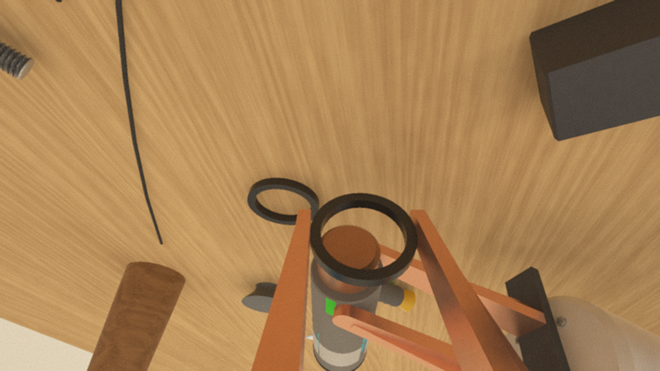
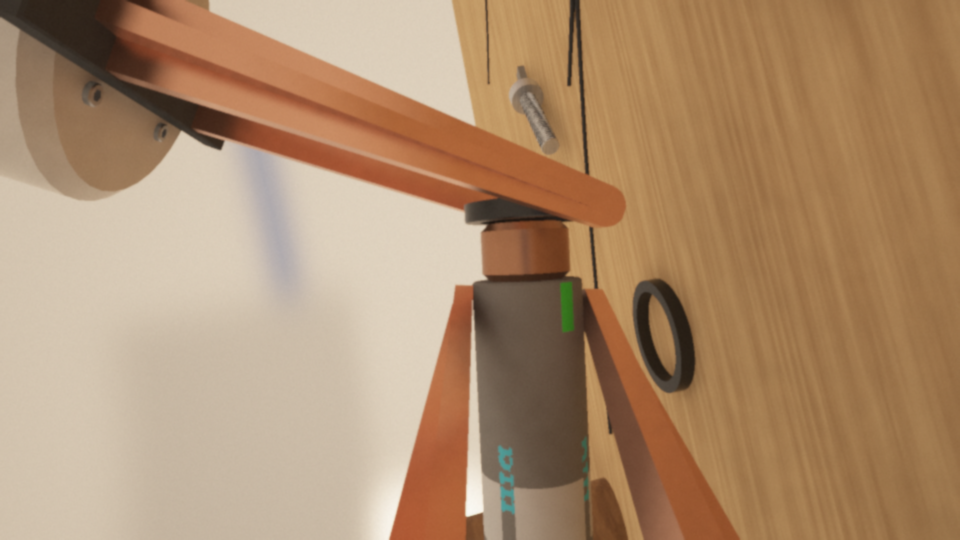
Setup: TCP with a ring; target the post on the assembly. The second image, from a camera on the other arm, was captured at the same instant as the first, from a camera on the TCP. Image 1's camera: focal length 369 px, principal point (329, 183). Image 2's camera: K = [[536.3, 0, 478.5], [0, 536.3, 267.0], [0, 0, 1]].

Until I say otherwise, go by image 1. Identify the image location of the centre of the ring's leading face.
(362, 239)

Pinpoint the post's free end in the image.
(349, 246)

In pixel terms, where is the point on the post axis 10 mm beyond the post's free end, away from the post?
(350, 231)

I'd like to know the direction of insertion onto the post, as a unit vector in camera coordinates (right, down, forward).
[-0.02, 0.70, 0.72]

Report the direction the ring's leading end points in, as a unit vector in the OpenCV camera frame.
[-0.02, 0.70, 0.72]

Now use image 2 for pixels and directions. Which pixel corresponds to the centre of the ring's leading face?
(540, 220)

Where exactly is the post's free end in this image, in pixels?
(523, 223)

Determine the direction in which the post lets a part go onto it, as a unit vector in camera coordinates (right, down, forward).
[0.05, 1.00, 0.03]

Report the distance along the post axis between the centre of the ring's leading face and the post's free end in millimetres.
0.4 mm

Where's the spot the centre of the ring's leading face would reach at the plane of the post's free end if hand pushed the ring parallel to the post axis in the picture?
(540, 221)

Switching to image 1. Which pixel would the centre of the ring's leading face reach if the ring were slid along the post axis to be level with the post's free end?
(362, 240)

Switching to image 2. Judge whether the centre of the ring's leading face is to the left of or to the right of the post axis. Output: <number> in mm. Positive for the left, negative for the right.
-4.5

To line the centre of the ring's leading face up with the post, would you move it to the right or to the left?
left

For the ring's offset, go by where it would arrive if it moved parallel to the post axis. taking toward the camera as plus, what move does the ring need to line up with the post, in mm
-4.2 mm

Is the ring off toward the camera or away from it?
toward

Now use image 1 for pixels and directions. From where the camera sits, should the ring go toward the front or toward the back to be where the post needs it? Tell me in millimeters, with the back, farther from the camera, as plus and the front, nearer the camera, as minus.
-3.9 mm

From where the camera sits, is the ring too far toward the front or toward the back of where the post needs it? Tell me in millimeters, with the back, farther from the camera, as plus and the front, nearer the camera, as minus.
+3.9 mm
